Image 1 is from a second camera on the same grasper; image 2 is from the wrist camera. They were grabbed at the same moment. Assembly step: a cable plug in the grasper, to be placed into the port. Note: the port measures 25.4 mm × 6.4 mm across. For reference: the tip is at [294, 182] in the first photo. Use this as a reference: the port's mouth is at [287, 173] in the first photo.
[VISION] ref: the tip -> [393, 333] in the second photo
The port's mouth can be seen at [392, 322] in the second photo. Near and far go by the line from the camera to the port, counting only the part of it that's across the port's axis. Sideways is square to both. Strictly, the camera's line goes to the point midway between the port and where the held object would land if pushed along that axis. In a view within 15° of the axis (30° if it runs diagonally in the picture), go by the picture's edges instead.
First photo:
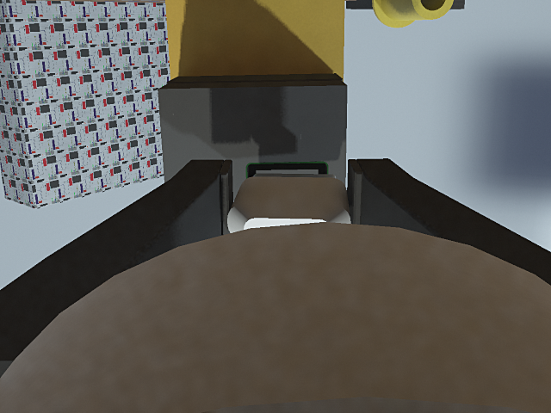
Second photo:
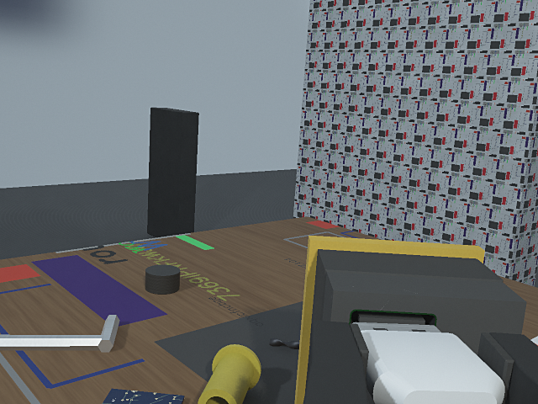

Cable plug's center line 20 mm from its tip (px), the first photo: [291, 204]
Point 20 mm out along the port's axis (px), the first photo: [288, 189]
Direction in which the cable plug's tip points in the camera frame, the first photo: [0.08, -0.32, 0.94]
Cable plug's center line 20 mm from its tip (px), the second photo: [417, 364]
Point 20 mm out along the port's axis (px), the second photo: [409, 353]
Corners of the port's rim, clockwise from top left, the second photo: [351, 310], [435, 315], [433, 335], [349, 330]
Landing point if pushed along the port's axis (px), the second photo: [386, 319]
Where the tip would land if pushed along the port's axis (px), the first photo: [293, 175]

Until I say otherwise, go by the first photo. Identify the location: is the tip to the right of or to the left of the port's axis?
Right

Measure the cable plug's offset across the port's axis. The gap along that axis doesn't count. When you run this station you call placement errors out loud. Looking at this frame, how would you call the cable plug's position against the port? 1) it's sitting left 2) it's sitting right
2

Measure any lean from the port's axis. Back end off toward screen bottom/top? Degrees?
Toward screen bottom, 2°

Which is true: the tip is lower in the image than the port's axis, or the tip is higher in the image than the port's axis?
Lower

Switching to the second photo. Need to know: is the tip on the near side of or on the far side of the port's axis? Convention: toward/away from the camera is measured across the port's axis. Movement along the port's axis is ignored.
Near side

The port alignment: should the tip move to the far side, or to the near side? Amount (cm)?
0.18 cm to the far side
